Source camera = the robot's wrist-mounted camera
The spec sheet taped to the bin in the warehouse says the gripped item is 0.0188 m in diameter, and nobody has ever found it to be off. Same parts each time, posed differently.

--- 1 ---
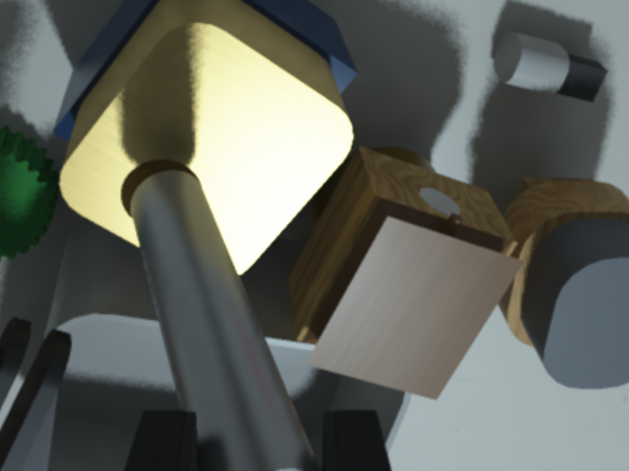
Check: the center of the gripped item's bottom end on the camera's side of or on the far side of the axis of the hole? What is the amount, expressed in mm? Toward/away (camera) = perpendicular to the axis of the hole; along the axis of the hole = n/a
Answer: 5.9 mm to the camera's side
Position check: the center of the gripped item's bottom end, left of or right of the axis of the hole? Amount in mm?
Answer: 1.7 mm right
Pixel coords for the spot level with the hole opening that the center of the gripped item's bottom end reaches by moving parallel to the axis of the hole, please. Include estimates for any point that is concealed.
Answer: (169, 176)

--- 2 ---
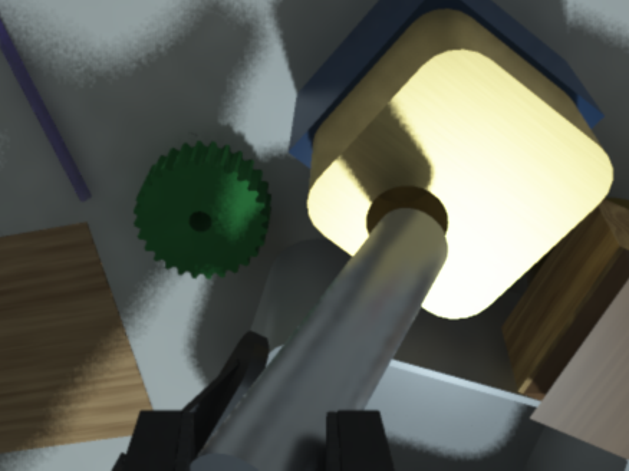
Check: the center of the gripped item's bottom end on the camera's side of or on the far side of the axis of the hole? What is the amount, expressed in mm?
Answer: 1.7 mm to the camera's side
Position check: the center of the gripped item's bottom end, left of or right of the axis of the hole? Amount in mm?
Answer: 0.5 mm right
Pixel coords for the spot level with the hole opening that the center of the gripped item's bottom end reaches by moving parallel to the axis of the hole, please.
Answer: (408, 216)

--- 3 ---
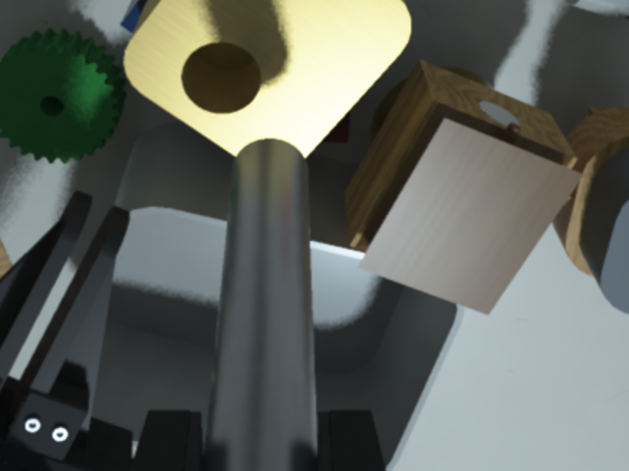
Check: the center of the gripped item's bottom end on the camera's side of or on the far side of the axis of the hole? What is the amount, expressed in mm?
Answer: 11.2 mm to the far side
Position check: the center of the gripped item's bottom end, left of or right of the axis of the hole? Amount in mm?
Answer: 14.9 mm right
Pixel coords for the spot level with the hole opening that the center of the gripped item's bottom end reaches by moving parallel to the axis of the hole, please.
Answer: (271, 119)

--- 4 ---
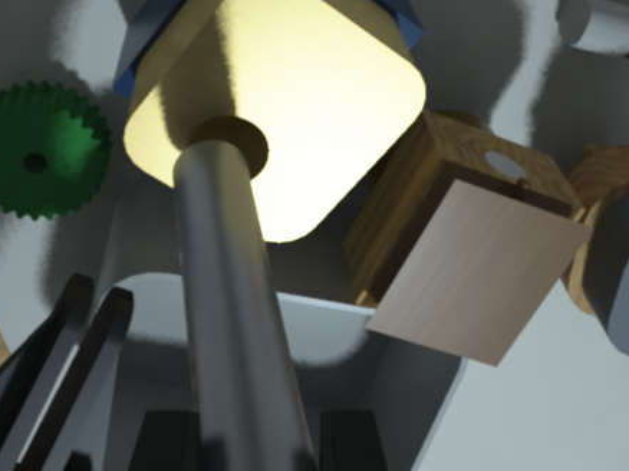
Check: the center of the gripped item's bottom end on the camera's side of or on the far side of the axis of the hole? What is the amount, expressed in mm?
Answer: 0.2 mm to the camera's side
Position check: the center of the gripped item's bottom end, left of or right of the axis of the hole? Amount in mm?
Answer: 4.4 mm left
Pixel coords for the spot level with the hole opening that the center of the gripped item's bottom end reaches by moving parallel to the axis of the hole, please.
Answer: (210, 151)

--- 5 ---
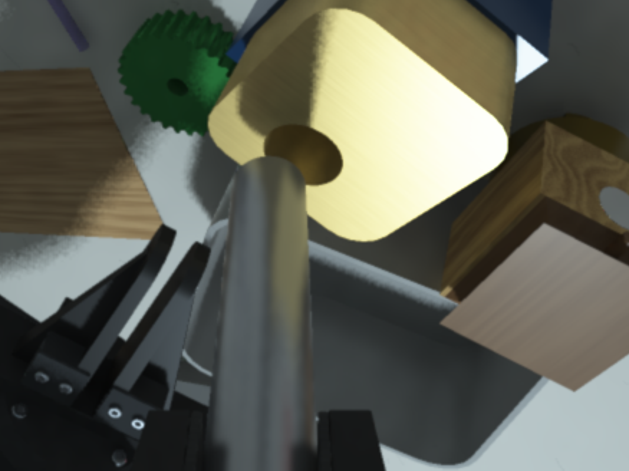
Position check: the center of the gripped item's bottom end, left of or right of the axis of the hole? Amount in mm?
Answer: 5.0 mm left
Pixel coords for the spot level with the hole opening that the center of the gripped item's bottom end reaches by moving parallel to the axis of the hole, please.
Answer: (284, 151)
